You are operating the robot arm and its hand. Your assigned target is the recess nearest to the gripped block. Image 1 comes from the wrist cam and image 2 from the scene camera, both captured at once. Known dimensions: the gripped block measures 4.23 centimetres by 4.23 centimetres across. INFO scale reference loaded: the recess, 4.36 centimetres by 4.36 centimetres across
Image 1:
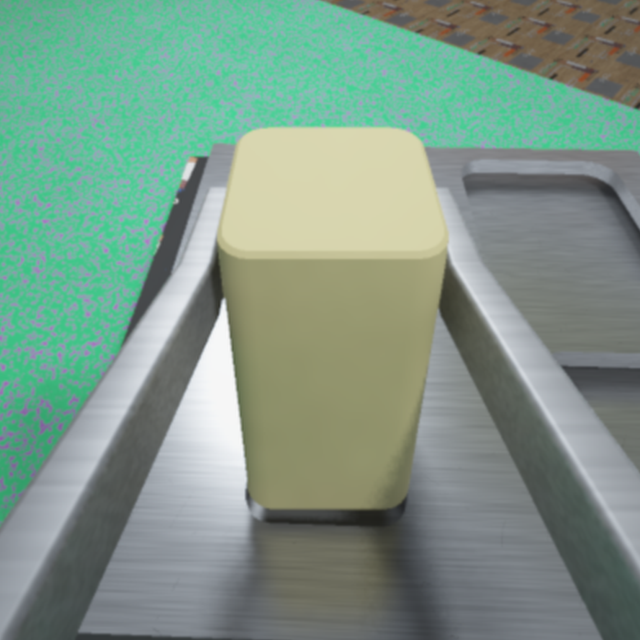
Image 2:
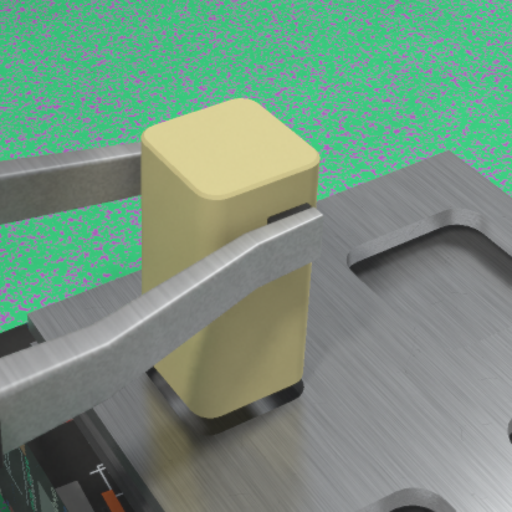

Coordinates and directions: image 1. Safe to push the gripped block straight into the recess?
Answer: No. Swing the gripped block's tail end 2 degrees toward the camera, pivoting on its tip. Then guide it straight in.
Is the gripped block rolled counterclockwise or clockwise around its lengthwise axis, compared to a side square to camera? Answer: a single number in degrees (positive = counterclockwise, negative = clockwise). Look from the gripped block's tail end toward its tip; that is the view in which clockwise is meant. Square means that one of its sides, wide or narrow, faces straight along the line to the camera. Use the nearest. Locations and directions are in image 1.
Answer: 2
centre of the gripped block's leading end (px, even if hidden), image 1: (326, 428)
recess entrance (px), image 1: (326, 438)
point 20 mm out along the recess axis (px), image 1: (327, 400)
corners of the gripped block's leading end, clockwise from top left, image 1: (261, 364), (390, 364), (407, 506), (248, 506)
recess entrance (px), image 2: (221, 374)
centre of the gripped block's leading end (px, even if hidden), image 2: (221, 361)
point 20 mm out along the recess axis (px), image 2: (220, 330)
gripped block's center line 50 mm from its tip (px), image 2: (225, 244)
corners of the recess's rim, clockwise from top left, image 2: (133, 357), (241, 312), (313, 391), (199, 442)
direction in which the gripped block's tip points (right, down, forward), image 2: [0.04, 0.85, 0.52]
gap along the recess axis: 5.8 mm
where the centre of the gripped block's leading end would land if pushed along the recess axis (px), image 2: (221, 374)
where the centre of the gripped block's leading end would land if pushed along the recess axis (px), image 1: (326, 438)
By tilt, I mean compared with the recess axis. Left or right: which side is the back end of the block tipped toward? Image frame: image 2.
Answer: Right
